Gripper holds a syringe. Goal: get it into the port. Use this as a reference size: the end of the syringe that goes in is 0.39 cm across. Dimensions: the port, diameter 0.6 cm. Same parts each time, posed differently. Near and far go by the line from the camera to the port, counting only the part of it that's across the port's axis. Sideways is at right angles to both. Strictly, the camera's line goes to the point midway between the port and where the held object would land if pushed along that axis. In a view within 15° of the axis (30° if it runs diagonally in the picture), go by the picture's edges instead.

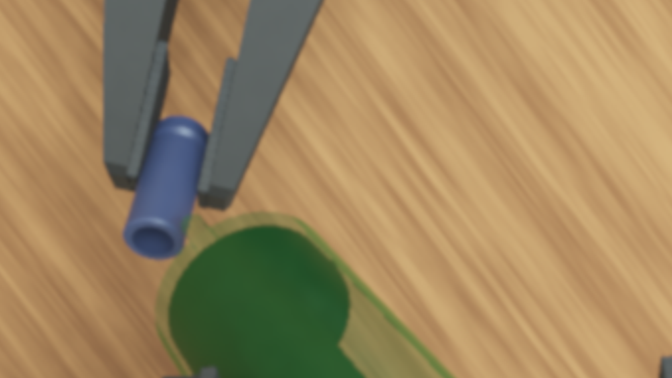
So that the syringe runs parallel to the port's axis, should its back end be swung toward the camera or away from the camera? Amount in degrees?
away, 25 degrees

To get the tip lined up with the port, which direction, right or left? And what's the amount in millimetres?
left, 4.5 mm

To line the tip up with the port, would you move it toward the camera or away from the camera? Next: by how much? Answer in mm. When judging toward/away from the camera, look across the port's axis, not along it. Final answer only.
away, 6.6 mm

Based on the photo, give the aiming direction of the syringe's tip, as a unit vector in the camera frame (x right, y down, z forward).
[-0.52, -0.46, 0.72]

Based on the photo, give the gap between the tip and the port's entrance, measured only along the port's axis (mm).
1.0 mm

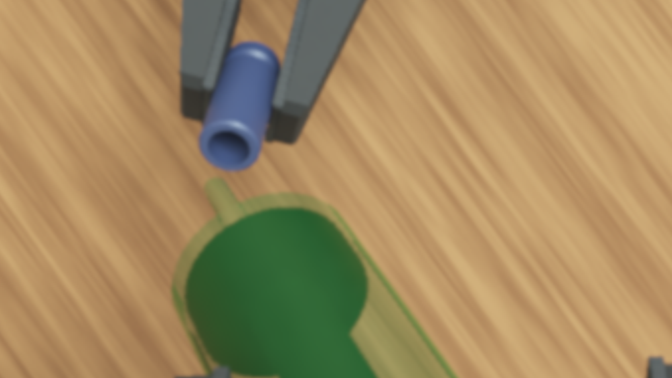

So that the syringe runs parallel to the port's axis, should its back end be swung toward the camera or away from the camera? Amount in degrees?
away, 12 degrees

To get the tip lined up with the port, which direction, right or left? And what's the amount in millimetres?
right, 0.3 mm

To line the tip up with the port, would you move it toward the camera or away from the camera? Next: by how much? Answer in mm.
toward, 1.6 mm

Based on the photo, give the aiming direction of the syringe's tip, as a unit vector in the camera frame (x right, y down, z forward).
[-0.46, -0.56, 0.69]

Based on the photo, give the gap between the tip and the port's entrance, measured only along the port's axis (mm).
7.2 mm

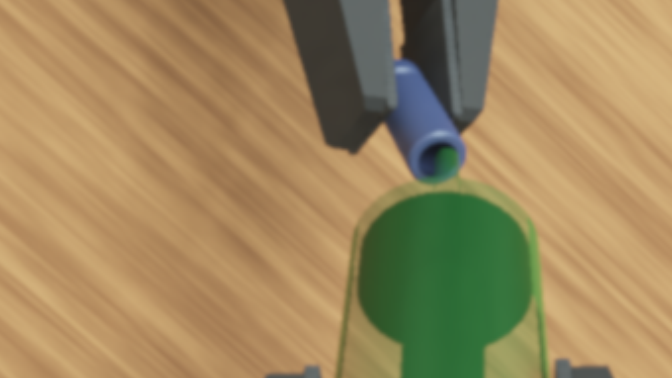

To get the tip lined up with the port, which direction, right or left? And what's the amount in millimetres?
left, 1.3 mm

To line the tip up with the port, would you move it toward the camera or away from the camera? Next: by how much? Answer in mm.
0.0 mm

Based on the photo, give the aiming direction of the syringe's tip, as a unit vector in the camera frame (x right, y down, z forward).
[0.01, -0.65, 0.76]

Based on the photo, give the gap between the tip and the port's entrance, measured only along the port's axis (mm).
0.7 mm

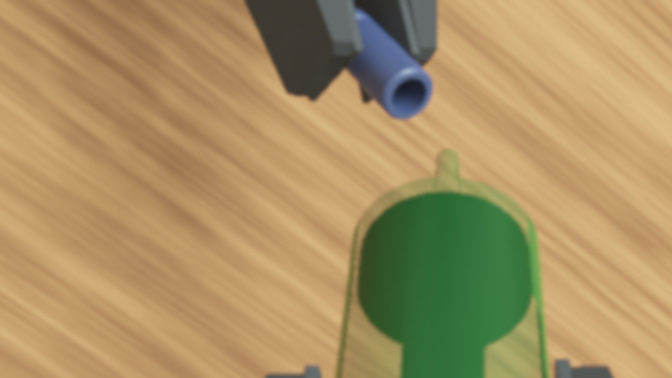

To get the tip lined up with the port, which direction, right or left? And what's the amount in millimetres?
right, 2.2 mm

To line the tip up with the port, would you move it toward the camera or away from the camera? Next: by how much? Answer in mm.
away, 1.6 mm

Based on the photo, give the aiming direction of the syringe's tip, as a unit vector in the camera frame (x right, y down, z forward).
[0.01, -0.65, 0.76]

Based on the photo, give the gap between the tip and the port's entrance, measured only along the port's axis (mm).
16.9 mm

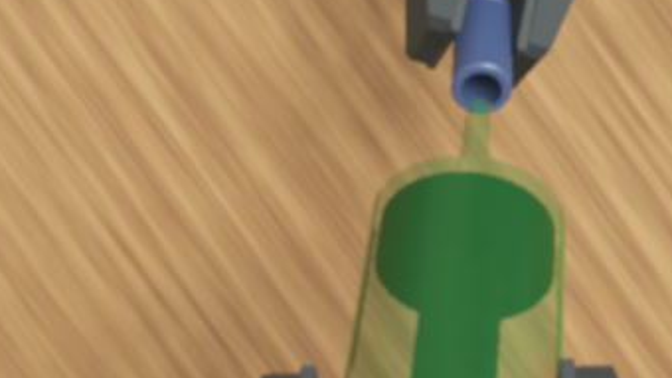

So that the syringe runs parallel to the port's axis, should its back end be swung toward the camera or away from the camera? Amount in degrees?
toward, 8 degrees

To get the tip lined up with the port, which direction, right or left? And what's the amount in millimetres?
right, 0.3 mm

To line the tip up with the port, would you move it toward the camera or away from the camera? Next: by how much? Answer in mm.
away, 3.4 mm

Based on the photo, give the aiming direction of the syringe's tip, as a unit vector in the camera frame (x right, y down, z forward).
[0.08, -0.77, 0.63]

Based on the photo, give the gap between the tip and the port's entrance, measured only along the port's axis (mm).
8.9 mm

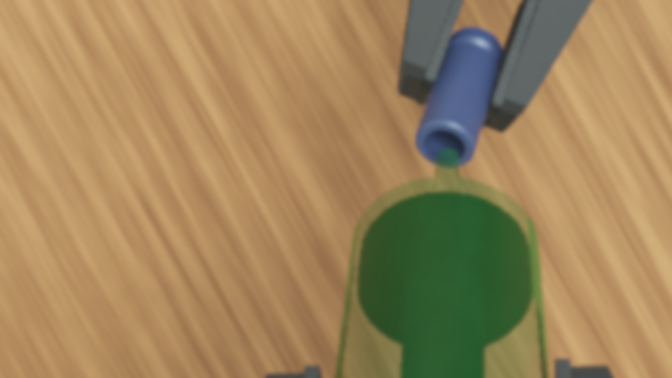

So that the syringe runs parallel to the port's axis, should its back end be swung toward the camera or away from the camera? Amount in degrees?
away, 9 degrees

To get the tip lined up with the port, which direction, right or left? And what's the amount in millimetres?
left, 0.9 mm

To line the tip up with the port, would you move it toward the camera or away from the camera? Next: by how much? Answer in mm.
toward, 0.7 mm

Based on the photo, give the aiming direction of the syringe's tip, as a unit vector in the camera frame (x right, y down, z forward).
[0.01, -0.65, 0.76]

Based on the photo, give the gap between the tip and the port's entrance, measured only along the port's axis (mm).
1.1 mm

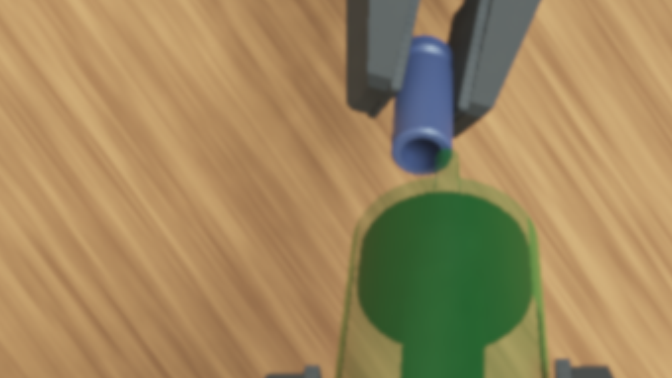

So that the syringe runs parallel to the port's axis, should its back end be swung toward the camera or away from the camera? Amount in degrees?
away, 5 degrees

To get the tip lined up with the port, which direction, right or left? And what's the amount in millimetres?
left, 3.6 mm

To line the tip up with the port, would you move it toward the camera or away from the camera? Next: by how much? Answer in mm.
toward, 0.2 mm

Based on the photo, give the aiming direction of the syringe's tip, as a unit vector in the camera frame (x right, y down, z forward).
[0.01, -0.65, 0.76]

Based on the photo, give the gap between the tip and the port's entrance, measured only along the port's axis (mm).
0.3 mm

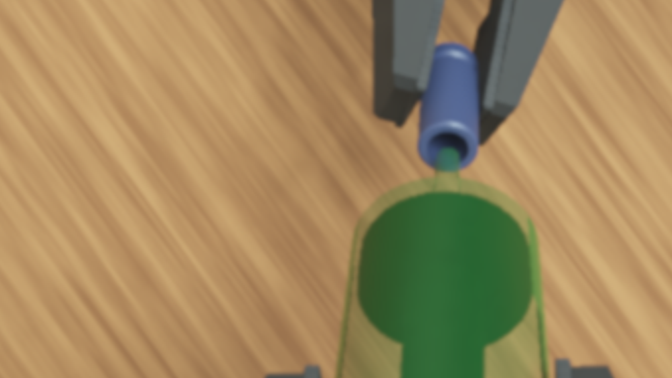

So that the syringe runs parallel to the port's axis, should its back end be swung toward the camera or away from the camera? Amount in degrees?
0 degrees

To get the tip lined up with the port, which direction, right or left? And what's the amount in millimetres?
0.0 mm

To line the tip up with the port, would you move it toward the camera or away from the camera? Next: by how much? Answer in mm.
0.0 mm

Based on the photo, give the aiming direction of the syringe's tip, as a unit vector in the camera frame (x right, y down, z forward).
[0.01, -0.65, 0.76]

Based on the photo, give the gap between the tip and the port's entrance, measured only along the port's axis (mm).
2.0 mm
